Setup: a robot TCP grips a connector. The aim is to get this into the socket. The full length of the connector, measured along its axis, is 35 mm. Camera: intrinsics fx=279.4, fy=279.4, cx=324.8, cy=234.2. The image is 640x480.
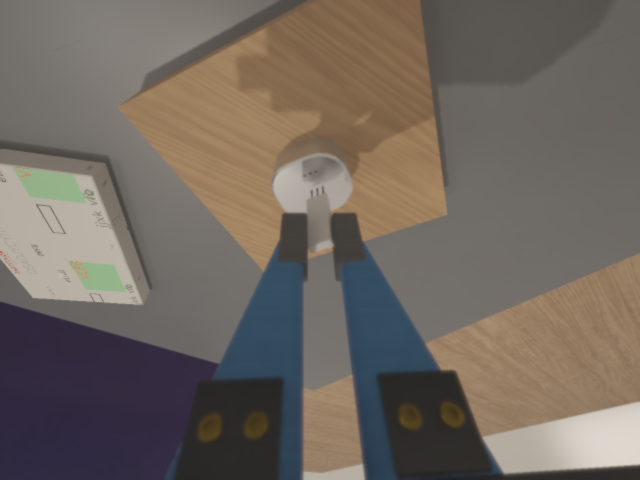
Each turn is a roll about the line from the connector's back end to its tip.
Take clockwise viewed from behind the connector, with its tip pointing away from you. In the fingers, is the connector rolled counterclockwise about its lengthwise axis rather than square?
Yes

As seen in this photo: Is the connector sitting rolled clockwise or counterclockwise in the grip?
Counterclockwise

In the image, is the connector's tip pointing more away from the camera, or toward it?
Away

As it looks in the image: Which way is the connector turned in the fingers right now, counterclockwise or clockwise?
Counterclockwise
